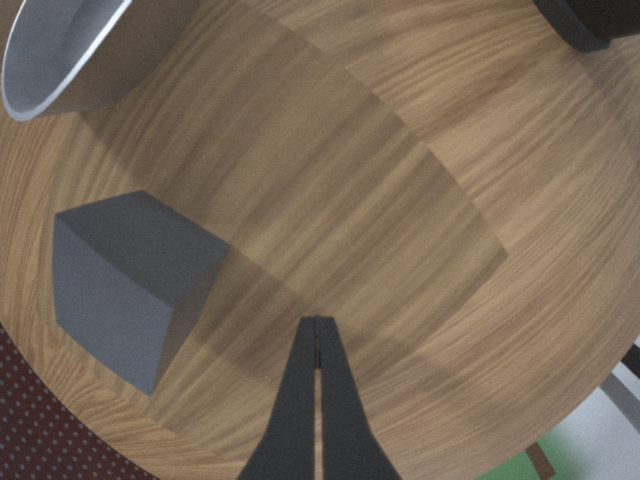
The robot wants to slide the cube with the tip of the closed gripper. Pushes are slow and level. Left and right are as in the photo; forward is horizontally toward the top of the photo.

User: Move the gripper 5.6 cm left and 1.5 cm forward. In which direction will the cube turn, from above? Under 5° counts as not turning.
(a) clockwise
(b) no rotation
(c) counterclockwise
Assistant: b
